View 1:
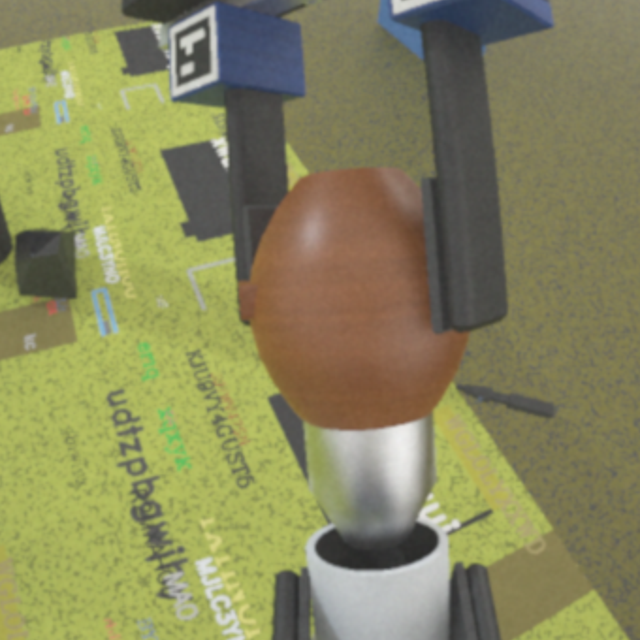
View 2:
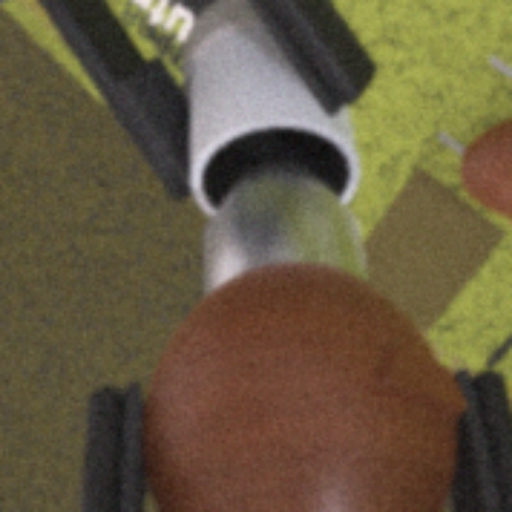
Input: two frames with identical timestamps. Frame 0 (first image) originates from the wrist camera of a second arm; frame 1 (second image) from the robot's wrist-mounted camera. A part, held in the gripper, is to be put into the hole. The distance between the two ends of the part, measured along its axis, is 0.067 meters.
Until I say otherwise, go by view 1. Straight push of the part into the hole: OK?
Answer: Yes. It's lined up and straight, so push it straight in.
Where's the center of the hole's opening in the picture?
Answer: (376, 542)
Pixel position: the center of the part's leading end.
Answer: (376, 535)
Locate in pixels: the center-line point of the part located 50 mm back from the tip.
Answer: (357, 270)
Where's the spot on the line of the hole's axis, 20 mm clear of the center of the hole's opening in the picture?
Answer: (370, 443)
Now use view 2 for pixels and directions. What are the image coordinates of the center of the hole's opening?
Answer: (275, 180)
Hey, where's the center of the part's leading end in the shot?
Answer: (276, 186)
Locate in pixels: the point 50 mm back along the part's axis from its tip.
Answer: (302, 472)
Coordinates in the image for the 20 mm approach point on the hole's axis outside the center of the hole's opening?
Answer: (285, 279)
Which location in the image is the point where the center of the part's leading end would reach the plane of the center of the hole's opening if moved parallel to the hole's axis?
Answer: (275, 180)
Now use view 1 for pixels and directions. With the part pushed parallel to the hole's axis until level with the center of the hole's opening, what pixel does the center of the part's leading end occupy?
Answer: (376, 542)
